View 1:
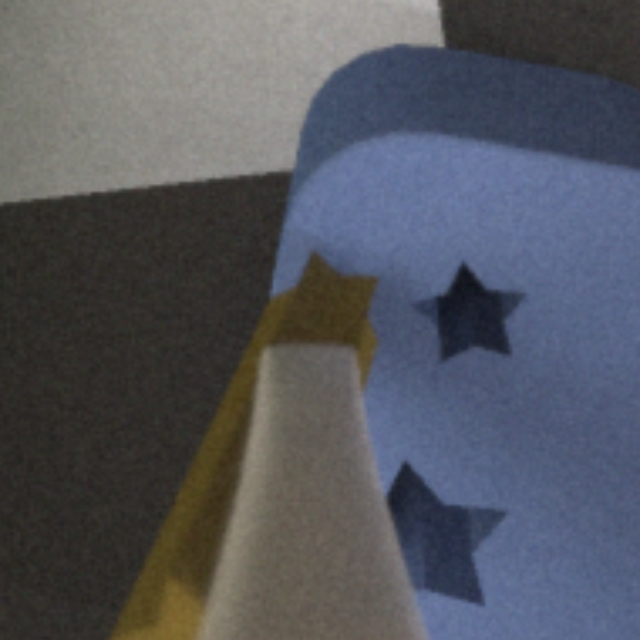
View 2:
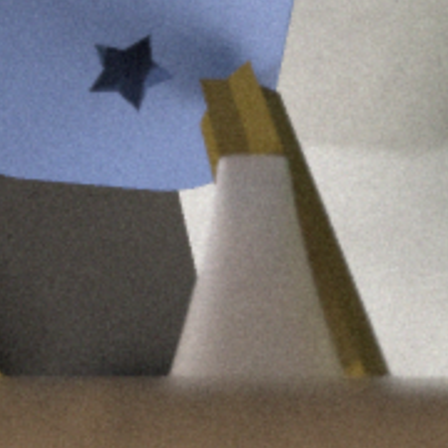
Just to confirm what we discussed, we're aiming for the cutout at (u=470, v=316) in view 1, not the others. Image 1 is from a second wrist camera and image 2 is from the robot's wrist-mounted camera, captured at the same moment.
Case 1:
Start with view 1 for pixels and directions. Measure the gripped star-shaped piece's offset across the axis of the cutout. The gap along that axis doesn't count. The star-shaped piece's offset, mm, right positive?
-12.0 mm

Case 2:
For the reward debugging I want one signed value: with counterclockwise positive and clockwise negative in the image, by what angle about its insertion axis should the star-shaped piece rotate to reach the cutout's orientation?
-9°

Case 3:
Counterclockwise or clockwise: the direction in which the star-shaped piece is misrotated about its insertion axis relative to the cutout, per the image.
counterclockwise

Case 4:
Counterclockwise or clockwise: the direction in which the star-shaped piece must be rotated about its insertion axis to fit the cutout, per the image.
clockwise

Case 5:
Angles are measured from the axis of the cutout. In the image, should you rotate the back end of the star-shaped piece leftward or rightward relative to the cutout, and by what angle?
Rightward, 7°

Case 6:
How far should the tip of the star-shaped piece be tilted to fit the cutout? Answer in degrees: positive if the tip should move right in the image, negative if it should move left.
-7°

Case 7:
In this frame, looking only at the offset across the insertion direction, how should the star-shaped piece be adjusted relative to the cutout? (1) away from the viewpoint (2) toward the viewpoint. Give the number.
1

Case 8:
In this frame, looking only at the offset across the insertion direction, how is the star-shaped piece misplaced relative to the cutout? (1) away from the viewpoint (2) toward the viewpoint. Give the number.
2

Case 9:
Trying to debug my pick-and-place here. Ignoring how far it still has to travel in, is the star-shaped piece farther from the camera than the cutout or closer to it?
Closer
